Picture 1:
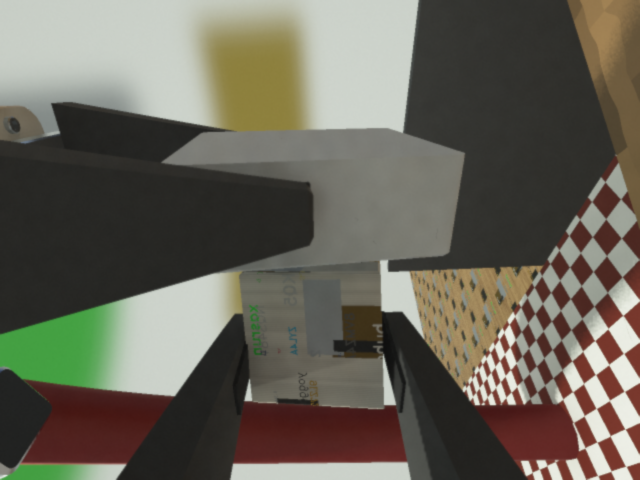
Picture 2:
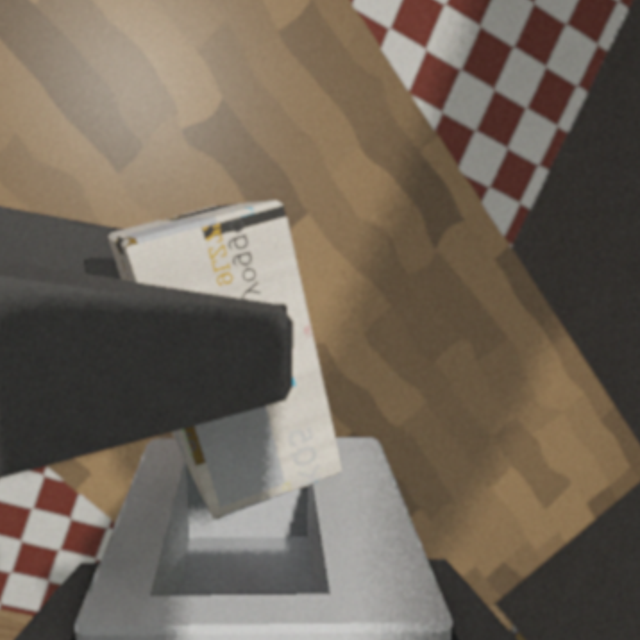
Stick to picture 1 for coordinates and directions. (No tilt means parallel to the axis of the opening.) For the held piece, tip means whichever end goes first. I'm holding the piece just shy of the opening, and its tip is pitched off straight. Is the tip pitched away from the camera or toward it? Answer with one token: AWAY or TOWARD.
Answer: AWAY
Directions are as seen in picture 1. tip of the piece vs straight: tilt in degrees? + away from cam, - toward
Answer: +13.2°
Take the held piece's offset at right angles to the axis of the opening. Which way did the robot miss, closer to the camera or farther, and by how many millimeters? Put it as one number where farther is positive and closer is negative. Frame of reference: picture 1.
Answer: +1 mm
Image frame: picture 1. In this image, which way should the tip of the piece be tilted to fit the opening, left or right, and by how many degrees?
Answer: Right, 2.4 degrees
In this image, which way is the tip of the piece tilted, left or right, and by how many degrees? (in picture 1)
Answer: Left, 2.4 degrees
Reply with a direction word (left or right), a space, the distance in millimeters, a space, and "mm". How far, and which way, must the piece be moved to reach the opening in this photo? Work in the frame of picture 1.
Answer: left 3 mm
